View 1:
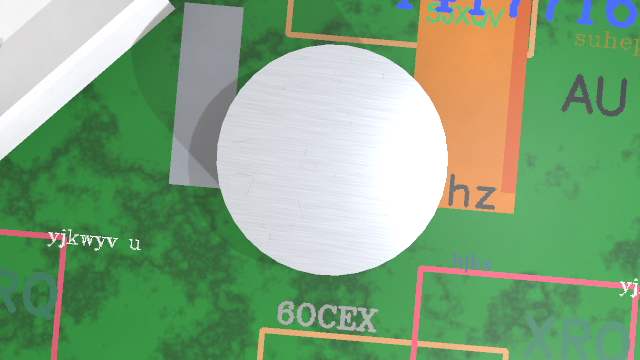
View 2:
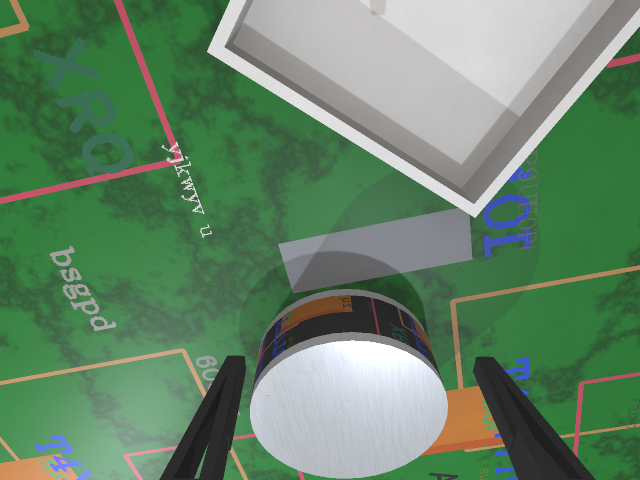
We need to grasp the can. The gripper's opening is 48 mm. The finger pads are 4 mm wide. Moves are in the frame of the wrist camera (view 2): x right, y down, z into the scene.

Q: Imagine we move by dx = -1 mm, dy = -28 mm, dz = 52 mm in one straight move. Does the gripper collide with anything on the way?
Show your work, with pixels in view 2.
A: Path of the gripper's tip: (360, 363) to (344, 234)
Height above the table: 96 mm to 37 mm
Nothing is in the way.
Answer: No

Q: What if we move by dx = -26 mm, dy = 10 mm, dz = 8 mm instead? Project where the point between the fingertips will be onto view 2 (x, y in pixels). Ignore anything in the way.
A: (241, 398)
